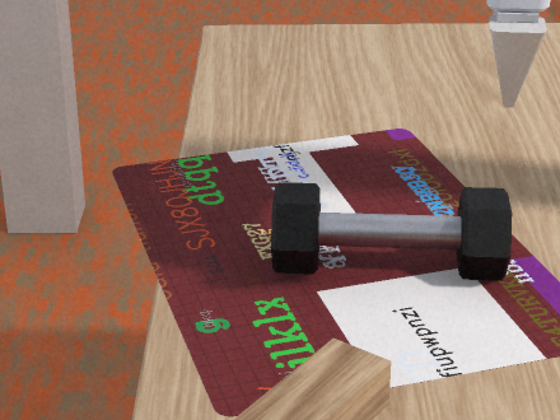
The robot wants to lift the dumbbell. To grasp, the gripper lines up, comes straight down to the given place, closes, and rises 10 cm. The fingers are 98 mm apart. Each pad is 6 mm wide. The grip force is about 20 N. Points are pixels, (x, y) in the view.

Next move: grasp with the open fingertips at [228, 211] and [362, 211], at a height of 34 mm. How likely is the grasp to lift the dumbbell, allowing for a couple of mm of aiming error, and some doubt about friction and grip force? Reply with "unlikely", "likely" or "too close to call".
too close to call
